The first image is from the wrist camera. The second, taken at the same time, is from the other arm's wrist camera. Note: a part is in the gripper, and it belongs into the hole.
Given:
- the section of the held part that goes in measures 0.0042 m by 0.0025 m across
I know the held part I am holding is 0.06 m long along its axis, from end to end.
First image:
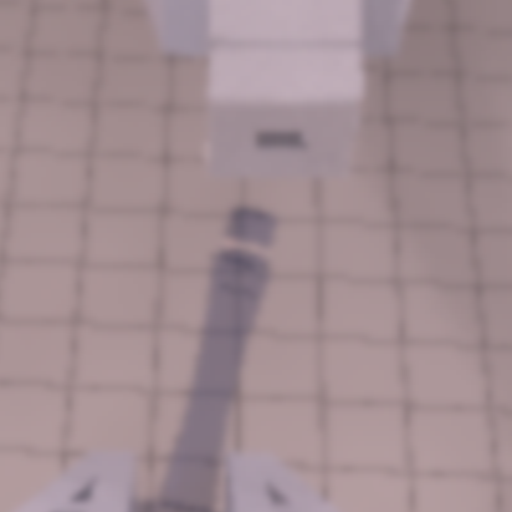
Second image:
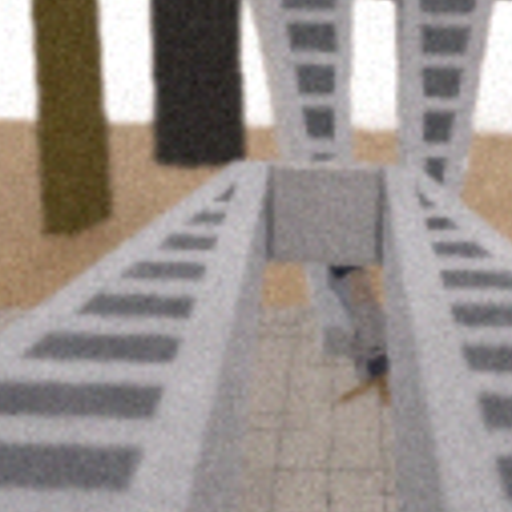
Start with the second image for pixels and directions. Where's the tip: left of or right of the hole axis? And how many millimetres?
2 mm right

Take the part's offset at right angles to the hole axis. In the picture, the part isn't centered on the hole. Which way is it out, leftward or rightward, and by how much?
Rightward, 2 mm

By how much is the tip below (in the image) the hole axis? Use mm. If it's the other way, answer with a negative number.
+7

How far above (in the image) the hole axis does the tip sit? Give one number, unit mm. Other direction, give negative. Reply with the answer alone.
-7

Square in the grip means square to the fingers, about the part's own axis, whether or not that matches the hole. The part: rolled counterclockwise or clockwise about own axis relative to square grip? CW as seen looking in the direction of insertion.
Clockwise

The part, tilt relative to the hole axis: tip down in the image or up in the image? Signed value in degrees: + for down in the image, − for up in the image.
-27

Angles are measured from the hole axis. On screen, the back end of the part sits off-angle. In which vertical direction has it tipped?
Down

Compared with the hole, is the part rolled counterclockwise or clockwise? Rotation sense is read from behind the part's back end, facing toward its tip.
Clockwise

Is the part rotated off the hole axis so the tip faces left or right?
Left

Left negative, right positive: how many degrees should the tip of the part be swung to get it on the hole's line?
11°

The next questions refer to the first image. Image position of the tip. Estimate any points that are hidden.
(254, 211)

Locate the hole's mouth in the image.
(281, 141)

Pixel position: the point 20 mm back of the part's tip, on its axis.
(210, 401)

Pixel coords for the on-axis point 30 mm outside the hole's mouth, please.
(283, 410)

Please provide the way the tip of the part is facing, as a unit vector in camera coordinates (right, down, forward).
[0.22, -0.97, -0.08]

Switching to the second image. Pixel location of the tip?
(339, 257)

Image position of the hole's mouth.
(325, 209)

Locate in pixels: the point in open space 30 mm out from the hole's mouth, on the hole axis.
(325, 206)

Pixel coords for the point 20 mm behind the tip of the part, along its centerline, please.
(362, 309)

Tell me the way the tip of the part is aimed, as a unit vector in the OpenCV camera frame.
[-0.20, -0.45, -0.87]

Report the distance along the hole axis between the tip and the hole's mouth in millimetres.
4 mm

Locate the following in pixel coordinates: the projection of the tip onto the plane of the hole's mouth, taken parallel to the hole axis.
(340, 259)

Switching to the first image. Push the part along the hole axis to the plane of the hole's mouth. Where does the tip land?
(254, 182)
